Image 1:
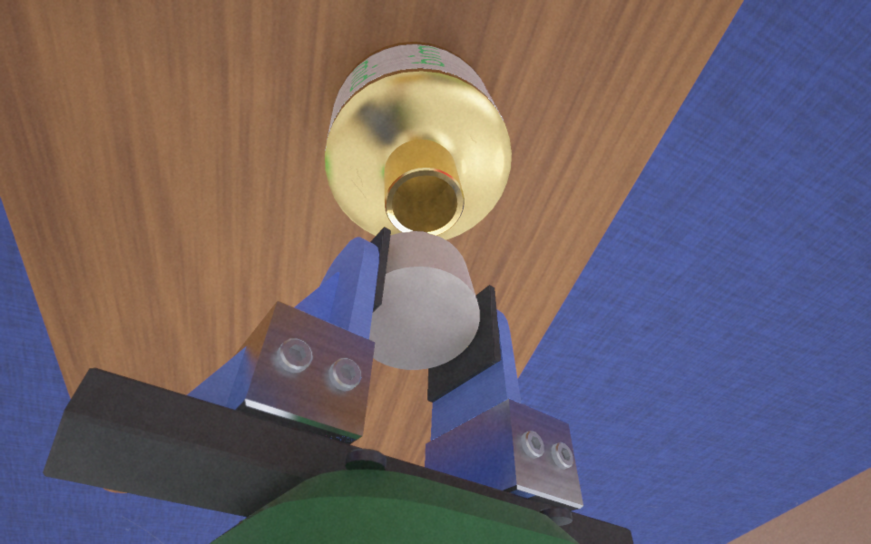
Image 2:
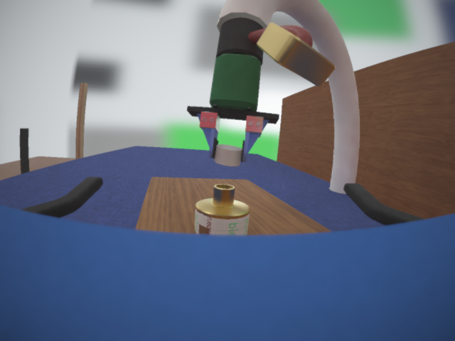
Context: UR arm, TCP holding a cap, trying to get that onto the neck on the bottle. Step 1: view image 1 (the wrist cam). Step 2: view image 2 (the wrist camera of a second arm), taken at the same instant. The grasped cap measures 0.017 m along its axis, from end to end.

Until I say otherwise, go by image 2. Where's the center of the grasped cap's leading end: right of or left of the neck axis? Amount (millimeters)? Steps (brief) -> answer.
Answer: Leading end at [227, 162], neck at [224, 186]
Gap along the axis ≈ 24.2 mm
Pushed straight on, it lands at [225, 184]
Its miss has a component of 0.6 px right
Scale that way ≈ 0.94 px/mm
Offset = 0.6 / 0.94 = 0.6 mm
Answer: right, 0.6 mm
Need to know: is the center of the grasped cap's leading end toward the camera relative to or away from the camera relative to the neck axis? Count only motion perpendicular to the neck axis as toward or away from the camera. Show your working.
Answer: Image 2: leading end at [227, 162], neck at [224, 186]
Image 1: leading end at [412, 281], neck at [424, 205]
Let g be the gap along the axis, d the offset away from image 2's camera, and s the offset to the right in image 2
s ≈ 0.7 mm
In image 2 it looks 25.5 mm out along the axis: 0.97 g + 0.24 d = 25.5
In image 1 it looks -5.6 mm across the axis (right is positive): -0.61 d - 0.79 s = -5.6
Solving: g = 24.2 mm, d = 8.3 mm
Answer: away
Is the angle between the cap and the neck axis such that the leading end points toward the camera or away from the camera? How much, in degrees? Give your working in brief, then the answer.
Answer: If it were straight, the cap would be seen about 83° from end-on
It's seen about 75° from end-on
Its back end leans 83 - 75 = 8° toward the camera, so its leading end points away from the camera
Answer: away, 8°
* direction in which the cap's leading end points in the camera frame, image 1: [-0.10, -0.52, 0.85]
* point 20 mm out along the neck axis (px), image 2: [226, 167]
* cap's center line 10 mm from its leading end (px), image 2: [228, 153]
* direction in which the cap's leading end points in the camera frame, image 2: [-0.16, 0.94, 0.29]
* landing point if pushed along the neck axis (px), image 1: [408, 226]
